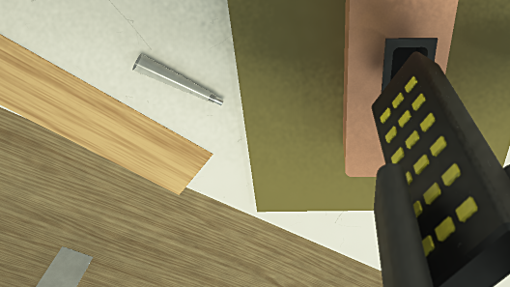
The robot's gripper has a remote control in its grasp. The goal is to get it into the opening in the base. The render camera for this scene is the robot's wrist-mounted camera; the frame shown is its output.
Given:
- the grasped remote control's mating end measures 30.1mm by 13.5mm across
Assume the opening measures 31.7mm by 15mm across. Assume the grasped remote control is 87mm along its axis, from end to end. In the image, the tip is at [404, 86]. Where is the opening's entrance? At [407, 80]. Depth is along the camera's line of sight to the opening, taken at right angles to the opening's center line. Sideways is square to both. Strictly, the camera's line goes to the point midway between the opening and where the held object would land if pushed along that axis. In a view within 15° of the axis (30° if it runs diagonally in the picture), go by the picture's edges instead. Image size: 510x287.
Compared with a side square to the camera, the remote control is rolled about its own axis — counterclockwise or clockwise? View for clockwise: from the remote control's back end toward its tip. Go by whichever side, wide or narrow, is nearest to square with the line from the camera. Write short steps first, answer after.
Across its tip, its midline runs from [383, 111] to [425, 59]
Square to the camera, that would run from [371, 99] to [437, 72]
So it's rolled about 33° counterclockwise
Answer: counterclockwise
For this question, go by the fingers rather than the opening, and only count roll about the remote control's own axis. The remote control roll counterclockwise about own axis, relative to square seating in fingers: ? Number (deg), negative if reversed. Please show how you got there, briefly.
Across its tip, its midline runs from [383, 111] to [425, 59]
Square in the fingers, that would run from [400, 115] to [407, 54]
So it's rolled about 32° clockwise
Answer: -32
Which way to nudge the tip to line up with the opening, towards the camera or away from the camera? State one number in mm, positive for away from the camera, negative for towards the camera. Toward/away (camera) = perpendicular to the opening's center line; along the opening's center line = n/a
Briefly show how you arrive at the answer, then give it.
Tip at [404, 86], opening at [407, 80]
Gap along the axis ≈ 16.5 mm
Pushed straight in, it lands at [397, 68]
Its miss has a component of 14.7 px towards the camera
Scale that way ≈ 1.98 px/mm
Offset = 14.7 / 1.98 = 7.4 mm
Answer: 7.4
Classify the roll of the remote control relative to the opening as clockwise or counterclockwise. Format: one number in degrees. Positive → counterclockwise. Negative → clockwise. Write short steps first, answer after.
Across its tip, its midline runs from [383, 111] to [425, 59]
Matched to the opening, that would run from [400, 115] to [407, 54]
So it's rolled about 32° clockwise
Answer: -32
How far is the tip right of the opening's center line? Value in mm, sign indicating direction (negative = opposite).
-2.2
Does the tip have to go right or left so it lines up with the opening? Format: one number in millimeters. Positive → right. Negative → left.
2.2
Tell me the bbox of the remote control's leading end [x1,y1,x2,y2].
[372, 52, 436, 117]
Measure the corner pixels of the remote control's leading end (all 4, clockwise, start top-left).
[414, 52], [436, 65], [394, 117], [372, 106]
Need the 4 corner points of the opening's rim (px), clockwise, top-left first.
[393, 47], [428, 47], [419, 110], [387, 110]
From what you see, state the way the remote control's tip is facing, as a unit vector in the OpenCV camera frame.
[-0.04, -0.55, 0.83]
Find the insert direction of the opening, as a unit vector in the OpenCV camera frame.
[-0.01, -0.55, 0.83]
